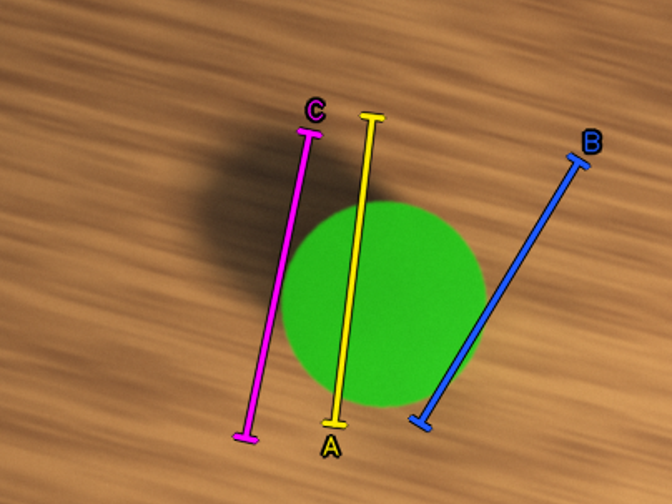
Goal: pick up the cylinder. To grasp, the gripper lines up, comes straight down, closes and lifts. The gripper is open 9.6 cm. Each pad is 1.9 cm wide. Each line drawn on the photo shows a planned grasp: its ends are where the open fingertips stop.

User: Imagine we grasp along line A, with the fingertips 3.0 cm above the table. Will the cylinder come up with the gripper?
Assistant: Yes.
